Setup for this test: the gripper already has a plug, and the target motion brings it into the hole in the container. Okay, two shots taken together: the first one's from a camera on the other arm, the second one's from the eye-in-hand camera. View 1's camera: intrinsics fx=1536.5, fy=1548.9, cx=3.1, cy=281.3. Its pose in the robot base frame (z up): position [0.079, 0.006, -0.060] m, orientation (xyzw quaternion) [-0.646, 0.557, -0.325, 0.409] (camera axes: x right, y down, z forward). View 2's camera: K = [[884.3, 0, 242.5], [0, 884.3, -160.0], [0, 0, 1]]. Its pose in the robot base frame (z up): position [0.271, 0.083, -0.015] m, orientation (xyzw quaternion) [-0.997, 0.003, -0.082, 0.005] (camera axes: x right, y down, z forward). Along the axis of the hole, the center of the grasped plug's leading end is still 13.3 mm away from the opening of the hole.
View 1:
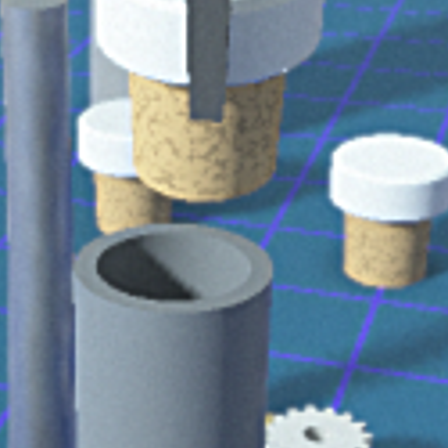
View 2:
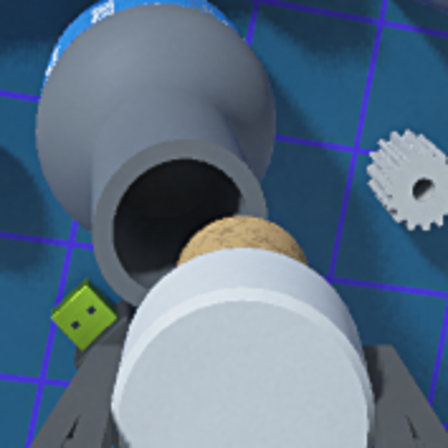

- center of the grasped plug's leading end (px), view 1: [204, 161]
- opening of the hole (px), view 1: [172, 265]
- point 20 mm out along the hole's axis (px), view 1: [174, 139]
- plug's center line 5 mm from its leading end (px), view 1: [205, 132]
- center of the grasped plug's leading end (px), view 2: [242, 284]
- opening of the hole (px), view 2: [181, 227]
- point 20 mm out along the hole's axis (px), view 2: [194, 284]
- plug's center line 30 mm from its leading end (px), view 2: [243, 409]
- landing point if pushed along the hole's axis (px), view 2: [230, 246]
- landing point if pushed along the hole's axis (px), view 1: [202, 242]
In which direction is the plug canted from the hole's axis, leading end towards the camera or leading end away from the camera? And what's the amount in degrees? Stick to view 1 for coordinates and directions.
away, 9.4°
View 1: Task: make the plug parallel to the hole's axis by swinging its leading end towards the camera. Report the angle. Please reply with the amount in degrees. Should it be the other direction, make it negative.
9.4
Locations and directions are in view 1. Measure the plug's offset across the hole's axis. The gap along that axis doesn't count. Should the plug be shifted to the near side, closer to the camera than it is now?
Yes
